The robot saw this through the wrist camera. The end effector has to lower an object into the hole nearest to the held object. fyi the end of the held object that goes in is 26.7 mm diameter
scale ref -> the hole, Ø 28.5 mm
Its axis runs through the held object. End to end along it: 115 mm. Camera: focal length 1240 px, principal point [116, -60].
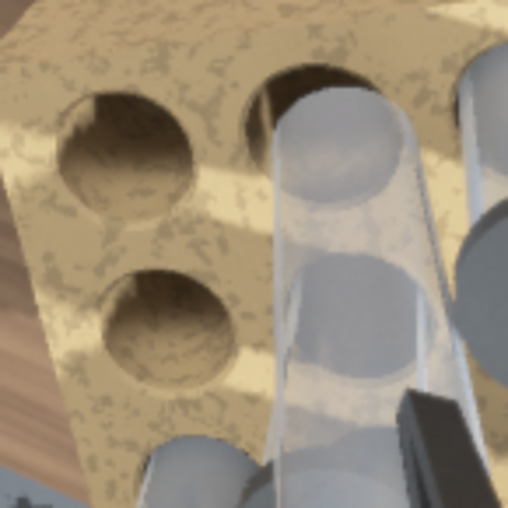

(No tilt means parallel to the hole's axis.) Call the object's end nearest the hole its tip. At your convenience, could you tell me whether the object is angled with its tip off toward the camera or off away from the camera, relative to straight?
Toward
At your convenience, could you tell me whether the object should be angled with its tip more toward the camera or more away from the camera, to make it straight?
Away
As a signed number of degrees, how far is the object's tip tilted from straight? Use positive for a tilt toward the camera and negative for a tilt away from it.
+5°
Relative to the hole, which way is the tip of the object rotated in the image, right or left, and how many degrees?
Left, 7 degrees
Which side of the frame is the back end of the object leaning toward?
Right
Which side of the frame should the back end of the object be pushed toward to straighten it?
Left
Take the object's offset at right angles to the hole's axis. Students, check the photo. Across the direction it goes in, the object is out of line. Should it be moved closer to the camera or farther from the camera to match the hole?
Farther
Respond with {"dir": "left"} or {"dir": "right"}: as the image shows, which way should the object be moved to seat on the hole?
{"dir": "left"}
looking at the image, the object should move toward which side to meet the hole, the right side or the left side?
the left side
